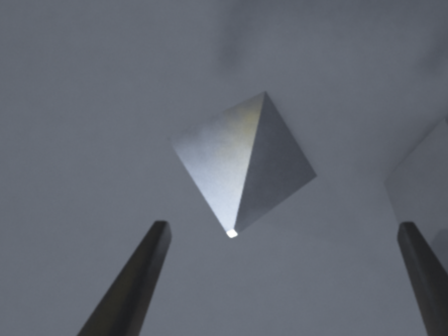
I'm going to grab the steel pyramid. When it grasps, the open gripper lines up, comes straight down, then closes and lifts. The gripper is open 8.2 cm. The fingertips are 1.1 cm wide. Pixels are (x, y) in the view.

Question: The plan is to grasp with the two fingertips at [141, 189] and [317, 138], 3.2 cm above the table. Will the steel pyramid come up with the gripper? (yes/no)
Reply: no
